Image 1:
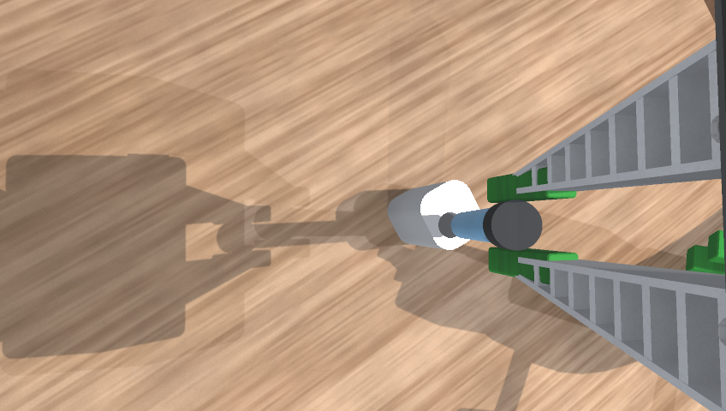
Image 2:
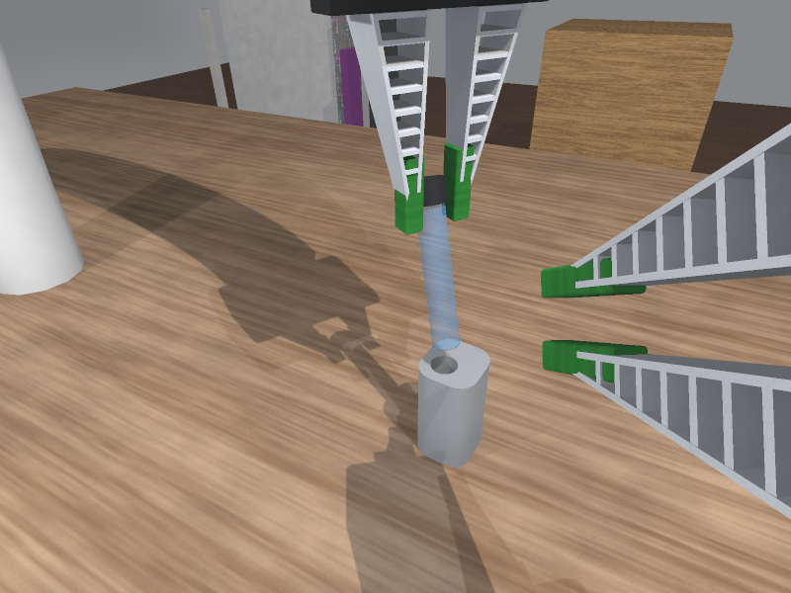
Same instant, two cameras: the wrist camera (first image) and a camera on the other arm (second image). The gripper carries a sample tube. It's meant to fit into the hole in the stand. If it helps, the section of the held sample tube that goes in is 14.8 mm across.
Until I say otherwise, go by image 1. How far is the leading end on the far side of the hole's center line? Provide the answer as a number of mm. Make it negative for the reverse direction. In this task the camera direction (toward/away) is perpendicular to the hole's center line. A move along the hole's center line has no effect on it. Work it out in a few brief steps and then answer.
Image 1: leading end at (463, 225), hole at (450, 225)
Image 2: leading end at (446, 345), hole at (444, 364)
Let g be the gap along the axis, d the offset away from image 1's camera, and s the offset downward in image 1
s ≈ 0.0 mm
In image 1 it looks 7.4 mm out along the axis: 0.43 g + 0.9 d = 7.4
In image 2 it looks 10.7 mm out along the axis: 0.75 g - 0.54 d - 0.39 s = 10.7
Solving: g = 15.0 mm, d = 1.0 mm
Answer: 1.0

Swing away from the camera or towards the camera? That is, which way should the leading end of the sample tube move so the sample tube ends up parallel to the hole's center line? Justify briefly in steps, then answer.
Leading end at (463, 225)
50 mm back along its center line: (487, 225)
If it were straight, that would be at (516, 226)
The difference has a component of 26.9 px towards the camera
At about 2.0 px/mm, that's 26.9 / 2.0 = 13.4 mm
Its back end leans asin(13.4 / 50) = 16° that way, so its leading end points away from the camera
Answer: towards

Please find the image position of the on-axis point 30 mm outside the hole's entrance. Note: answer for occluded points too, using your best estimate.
(475, 225)

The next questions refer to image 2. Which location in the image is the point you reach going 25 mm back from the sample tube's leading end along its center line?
(441, 302)

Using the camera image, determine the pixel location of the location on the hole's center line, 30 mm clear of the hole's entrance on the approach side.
(446, 322)

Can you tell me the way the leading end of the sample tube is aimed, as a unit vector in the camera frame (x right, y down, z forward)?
[0.14, 0.93, 0.34]

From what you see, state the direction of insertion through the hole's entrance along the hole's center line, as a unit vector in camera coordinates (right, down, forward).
[0.02, 0.83, 0.56]

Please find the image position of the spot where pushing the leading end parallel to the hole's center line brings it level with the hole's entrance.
(445, 365)

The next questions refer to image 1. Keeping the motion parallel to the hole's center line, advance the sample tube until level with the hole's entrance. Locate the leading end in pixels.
(451, 225)
